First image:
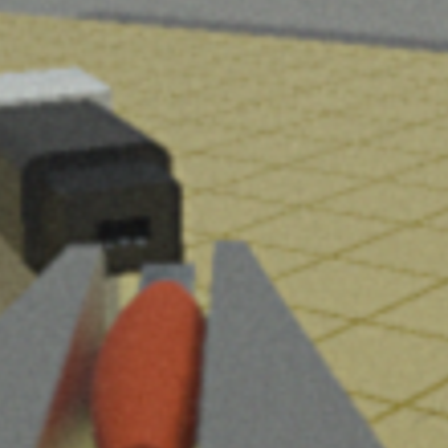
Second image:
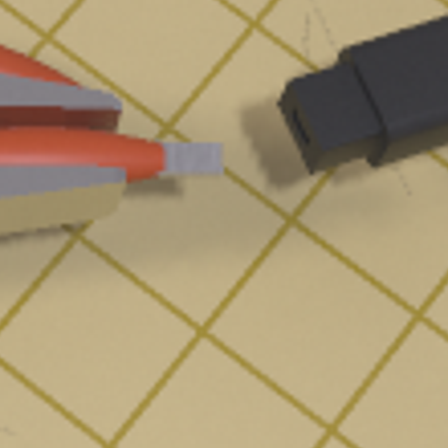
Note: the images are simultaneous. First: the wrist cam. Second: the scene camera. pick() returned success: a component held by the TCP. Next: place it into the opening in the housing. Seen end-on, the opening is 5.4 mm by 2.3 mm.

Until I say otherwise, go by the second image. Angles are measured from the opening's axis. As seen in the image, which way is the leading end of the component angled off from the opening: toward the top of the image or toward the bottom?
bottom
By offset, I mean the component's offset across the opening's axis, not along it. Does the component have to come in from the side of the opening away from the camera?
Yes
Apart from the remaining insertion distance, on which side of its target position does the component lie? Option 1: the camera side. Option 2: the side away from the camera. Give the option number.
2
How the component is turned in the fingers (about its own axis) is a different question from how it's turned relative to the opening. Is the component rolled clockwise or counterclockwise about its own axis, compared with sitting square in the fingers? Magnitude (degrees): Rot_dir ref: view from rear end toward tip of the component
0°
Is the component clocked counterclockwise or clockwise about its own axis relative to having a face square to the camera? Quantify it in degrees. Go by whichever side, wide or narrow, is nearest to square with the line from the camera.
Can't tell exactly from this view: probably between 13° clockwise and 43° counterclockwise. A closer look or another angle would help.
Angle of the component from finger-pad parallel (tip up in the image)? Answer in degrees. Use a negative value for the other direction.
0
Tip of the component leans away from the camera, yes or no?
No
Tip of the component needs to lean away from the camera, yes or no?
Yes
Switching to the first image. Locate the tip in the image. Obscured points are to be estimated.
(169, 273)
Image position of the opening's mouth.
(124, 231)
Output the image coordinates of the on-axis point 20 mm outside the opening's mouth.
(187, 286)
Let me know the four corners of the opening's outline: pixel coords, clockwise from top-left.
(96, 222), (151, 215), (152, 239), (97, 246)
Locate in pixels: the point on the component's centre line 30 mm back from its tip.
(151, 400)
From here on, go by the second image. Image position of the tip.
(221, 159)
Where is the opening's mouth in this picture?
(299, 127)
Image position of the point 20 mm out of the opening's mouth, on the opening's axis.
(171, 168)
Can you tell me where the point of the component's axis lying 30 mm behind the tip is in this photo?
(9, 158)
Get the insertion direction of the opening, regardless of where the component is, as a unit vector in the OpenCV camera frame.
[0.93, -0.26, 0.24]
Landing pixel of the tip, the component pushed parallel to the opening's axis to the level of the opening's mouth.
(300, 134)
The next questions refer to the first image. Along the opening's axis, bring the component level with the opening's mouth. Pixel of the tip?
(131, 239)
